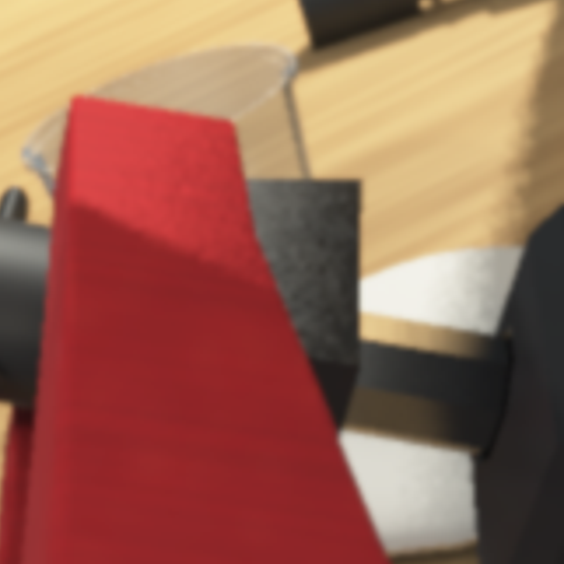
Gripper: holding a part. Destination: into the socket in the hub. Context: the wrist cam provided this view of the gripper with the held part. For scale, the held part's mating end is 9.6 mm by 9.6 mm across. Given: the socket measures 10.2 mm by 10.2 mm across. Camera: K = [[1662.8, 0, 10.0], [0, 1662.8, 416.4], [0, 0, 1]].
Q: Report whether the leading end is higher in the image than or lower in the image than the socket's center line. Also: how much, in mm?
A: 0 mm
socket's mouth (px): (493, 397)
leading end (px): (491, 396)
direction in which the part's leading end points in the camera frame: [0.98, 0.18, -0.07]

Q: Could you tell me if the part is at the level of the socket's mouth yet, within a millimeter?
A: yes
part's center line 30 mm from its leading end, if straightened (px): (133, 330)
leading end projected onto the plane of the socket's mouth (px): (493, 397)
